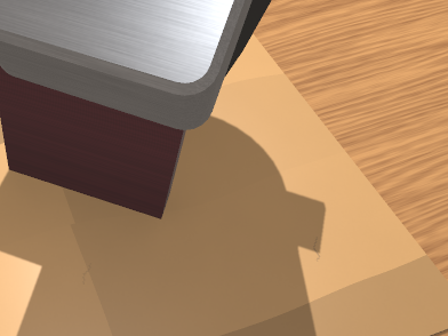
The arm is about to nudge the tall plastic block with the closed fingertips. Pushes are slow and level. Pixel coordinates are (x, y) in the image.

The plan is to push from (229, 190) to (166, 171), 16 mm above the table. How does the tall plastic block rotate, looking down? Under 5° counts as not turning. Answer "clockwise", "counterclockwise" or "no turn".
no turn
